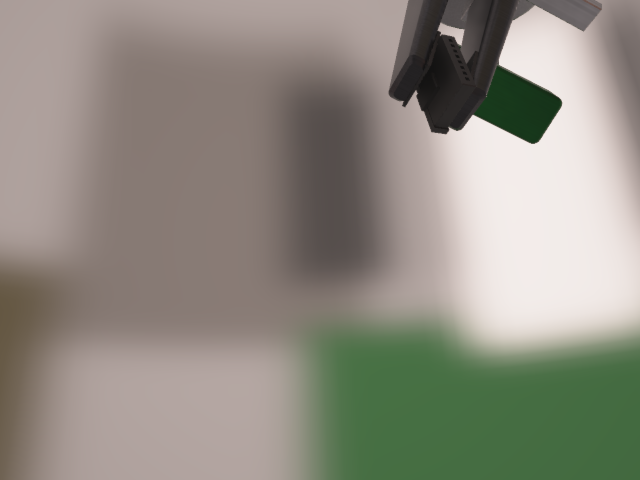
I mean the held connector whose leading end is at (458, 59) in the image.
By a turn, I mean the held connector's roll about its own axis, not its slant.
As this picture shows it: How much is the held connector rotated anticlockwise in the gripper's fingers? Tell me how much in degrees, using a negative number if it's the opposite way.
+27
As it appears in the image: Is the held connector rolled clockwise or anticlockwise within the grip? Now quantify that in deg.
Anticlockwise, 27°
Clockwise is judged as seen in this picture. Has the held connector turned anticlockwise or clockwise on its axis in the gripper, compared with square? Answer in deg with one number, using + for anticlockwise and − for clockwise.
+27
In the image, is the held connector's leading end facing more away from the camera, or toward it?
Toward
